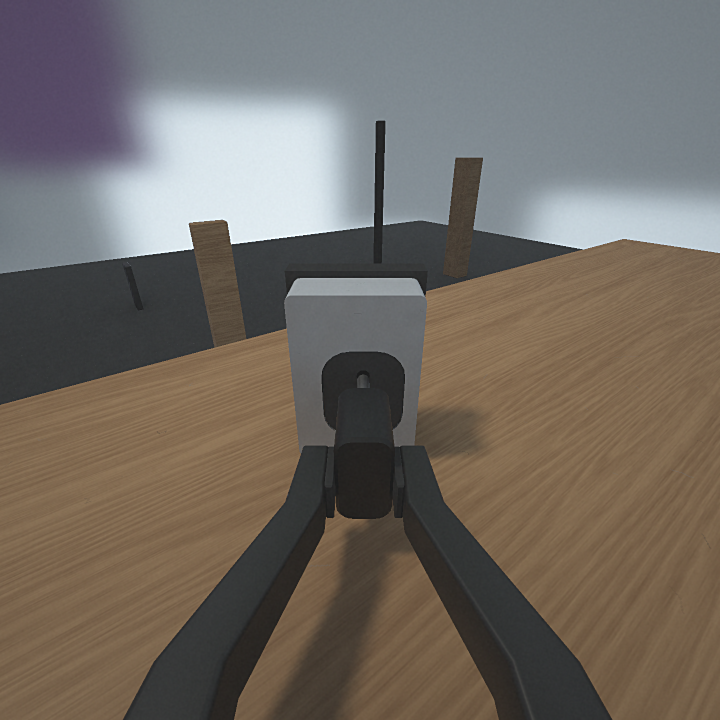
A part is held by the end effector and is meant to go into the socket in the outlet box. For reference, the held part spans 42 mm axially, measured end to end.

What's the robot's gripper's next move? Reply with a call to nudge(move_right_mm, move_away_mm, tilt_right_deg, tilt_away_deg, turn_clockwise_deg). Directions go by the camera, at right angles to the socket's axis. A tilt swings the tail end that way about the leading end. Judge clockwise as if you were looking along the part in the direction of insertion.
nudge(0.0, 0.0, 0, 0, 0)
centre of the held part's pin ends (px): [363, 399]
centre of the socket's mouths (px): [363, 396]
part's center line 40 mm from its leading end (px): [364, 477]
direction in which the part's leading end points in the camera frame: [0.00, -0.47, 0.88]
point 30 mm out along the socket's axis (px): [363, 449]
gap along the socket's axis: 2.0 mm
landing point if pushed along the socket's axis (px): [363, 396]
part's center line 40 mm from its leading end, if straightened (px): [364, 477]
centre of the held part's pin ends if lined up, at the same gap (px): [363, 399]
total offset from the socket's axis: 0.0 mm
